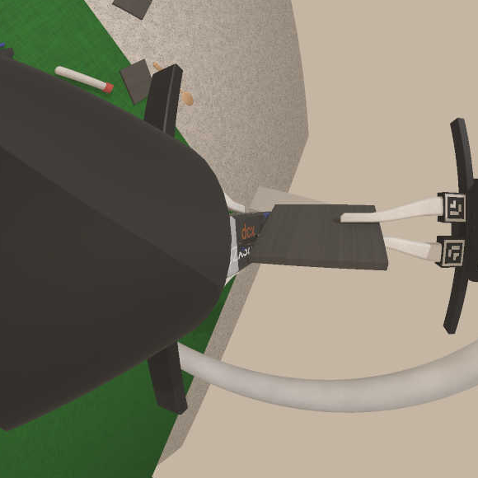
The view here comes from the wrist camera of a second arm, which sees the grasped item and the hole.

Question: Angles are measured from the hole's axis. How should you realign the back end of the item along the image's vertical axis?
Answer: Tilt it up
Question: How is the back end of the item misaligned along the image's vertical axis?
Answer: Tilted down
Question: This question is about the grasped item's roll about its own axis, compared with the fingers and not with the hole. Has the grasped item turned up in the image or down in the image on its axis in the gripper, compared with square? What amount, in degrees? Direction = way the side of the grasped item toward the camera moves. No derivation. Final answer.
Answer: 27° down
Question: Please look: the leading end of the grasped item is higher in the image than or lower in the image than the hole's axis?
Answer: Higher
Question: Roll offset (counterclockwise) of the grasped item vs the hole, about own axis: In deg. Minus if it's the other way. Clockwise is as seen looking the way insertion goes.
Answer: 27
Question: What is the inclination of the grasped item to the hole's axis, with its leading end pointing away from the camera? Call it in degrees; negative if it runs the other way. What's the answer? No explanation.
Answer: 0
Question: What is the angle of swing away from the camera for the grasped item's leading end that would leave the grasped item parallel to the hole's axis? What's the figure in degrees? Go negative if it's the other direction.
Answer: 0
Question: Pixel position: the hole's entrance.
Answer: (258,238)
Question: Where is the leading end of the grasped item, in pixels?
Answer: (264,229)
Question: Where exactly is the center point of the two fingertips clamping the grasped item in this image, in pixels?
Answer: (341,228)
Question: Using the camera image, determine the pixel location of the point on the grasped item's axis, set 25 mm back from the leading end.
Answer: (305,230)
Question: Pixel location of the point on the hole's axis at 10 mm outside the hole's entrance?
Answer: (274,238)
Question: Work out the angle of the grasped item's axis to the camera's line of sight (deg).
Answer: 71
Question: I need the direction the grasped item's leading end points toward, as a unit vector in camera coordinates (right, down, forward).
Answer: [-0.92, -0.04, 0.40]
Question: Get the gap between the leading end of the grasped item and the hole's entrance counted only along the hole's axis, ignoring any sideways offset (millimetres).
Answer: 2.0
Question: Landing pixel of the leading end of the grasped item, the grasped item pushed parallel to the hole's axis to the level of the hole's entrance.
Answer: (261,229)
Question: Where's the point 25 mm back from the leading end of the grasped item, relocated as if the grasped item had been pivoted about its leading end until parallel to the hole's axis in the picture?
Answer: (305,228)
